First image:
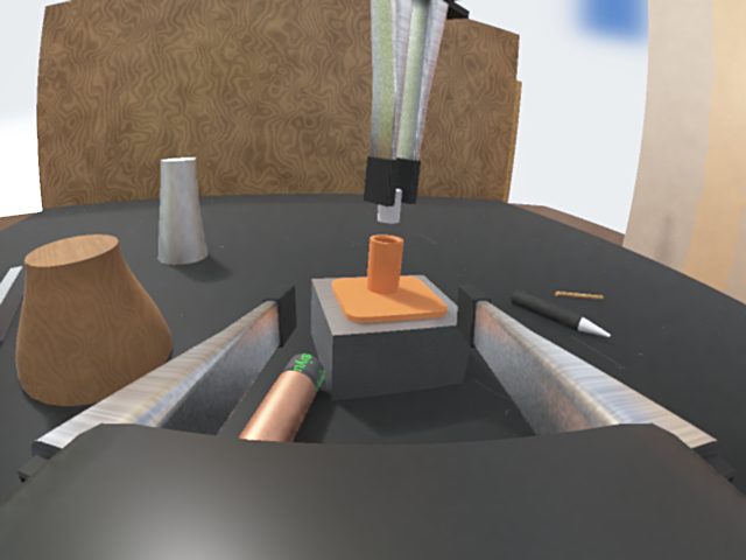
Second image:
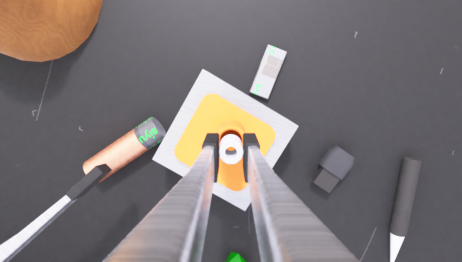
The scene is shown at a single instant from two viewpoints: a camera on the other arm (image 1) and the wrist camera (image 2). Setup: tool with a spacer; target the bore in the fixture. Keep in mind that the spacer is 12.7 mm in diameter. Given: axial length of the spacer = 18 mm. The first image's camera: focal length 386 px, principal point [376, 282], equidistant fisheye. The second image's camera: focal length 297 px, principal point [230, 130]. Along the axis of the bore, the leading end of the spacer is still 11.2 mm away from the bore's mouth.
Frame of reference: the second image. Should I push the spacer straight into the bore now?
Yes. It's lined up and straight, so slide it straight in.
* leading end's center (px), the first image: [388, 220]
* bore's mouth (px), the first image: [386, 239]
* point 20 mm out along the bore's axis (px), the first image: [389, 205]
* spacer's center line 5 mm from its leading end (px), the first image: [389, 212]
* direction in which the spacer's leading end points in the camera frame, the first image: [-0.07, 0.93, 0.36]
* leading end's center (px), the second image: [230, 145]
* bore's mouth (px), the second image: [230, 141]
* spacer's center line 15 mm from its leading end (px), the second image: [230, 151]
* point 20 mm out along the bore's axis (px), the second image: [230, 148]
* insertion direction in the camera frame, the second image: [0.00, -0.16, 0.99]
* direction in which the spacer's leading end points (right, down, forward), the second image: [0.00, -0.16, 0.99]
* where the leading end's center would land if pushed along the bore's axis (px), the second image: [230, 141]
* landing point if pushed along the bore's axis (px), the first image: [386, 239]
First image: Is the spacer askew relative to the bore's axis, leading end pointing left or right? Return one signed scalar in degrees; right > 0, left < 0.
0
